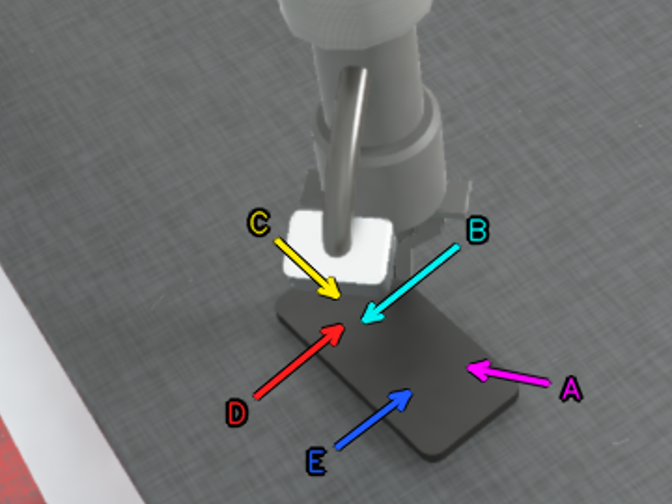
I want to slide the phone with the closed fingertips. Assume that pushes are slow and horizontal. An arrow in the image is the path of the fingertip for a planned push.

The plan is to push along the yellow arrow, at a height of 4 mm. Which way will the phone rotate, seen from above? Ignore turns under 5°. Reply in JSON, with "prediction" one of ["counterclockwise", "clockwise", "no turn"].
{"prediction": "no turn"}
